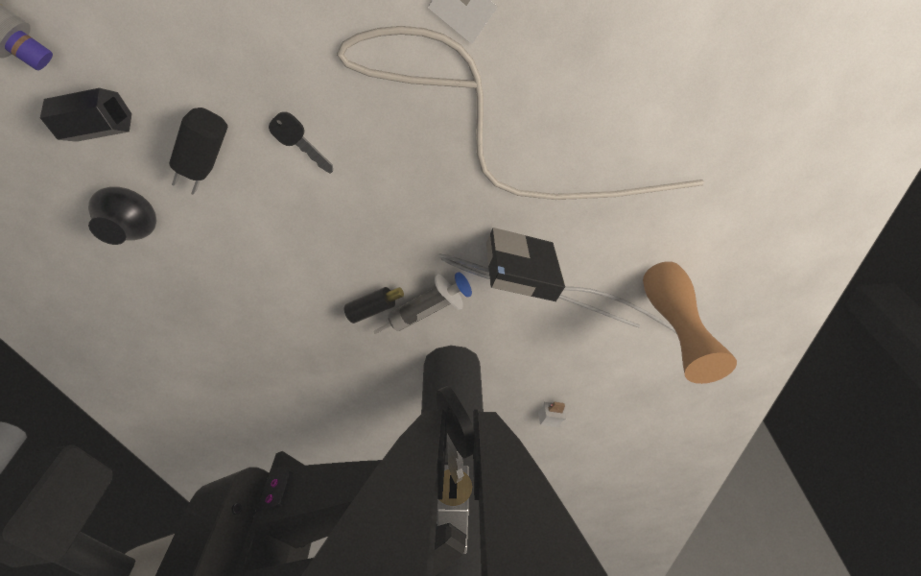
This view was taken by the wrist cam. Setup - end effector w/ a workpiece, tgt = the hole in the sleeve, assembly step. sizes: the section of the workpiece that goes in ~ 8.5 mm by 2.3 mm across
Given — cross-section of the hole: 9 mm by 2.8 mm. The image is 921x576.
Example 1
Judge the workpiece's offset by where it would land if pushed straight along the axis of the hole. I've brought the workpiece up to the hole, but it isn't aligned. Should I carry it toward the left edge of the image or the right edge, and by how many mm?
The left edge, 1.2 mm
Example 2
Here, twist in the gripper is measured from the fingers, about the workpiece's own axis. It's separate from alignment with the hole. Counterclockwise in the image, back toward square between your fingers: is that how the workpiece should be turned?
No
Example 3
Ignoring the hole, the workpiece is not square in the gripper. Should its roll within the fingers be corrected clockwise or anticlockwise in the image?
Clockwise
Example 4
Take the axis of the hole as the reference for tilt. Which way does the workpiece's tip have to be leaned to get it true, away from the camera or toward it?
Toward
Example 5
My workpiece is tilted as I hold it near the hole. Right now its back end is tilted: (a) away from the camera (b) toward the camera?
b
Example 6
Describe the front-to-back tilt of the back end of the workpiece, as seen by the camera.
Leaning toward the camera
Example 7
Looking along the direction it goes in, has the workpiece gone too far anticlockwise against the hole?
Yes
